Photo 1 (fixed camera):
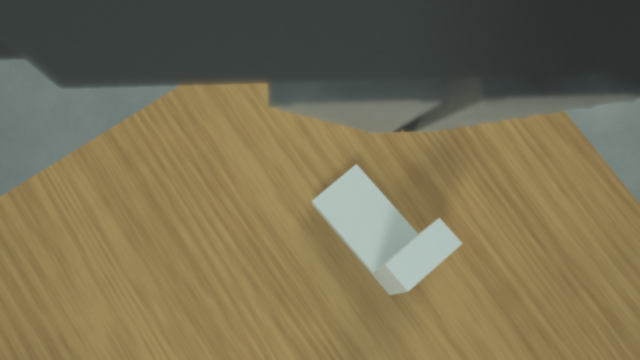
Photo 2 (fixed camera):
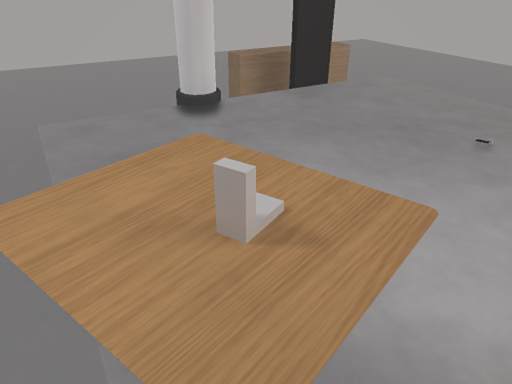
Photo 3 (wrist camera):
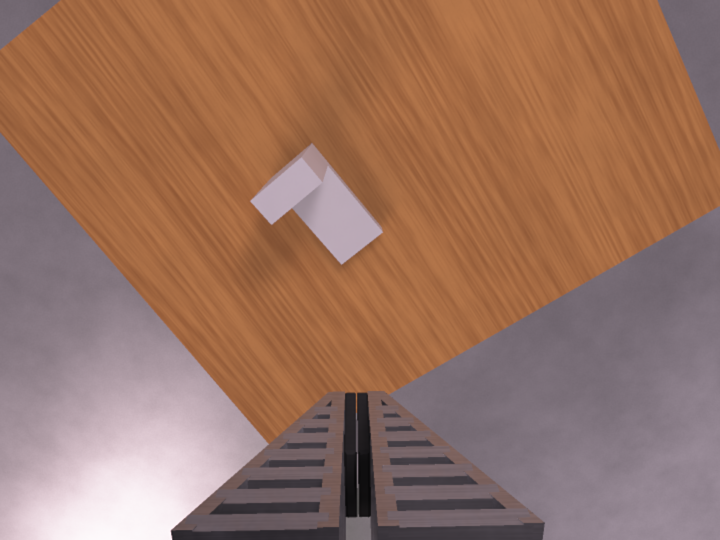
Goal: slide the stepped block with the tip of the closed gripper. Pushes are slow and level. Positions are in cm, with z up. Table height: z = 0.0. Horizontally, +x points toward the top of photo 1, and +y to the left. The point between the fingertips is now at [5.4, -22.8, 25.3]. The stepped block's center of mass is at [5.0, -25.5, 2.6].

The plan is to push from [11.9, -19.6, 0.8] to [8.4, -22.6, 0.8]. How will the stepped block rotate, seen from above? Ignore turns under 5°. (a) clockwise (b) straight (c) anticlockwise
b
